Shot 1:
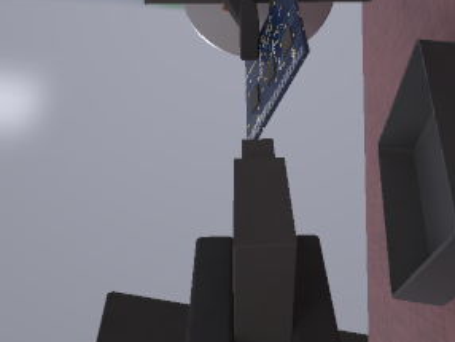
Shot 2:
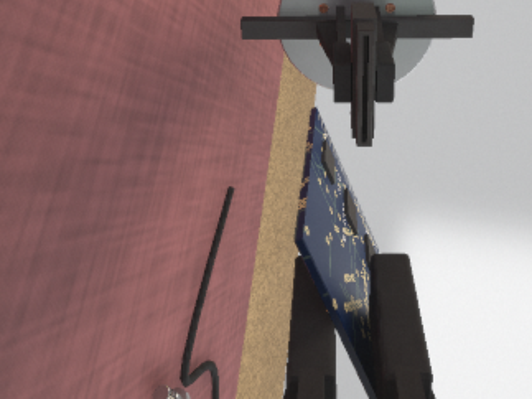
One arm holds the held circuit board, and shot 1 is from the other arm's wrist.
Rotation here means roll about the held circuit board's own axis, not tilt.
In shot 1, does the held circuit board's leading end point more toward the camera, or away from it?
toward

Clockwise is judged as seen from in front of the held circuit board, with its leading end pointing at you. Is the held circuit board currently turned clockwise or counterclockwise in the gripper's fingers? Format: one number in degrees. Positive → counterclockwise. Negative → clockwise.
-21

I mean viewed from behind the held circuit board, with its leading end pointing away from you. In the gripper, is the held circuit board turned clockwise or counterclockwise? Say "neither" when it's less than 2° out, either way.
counterclockwise
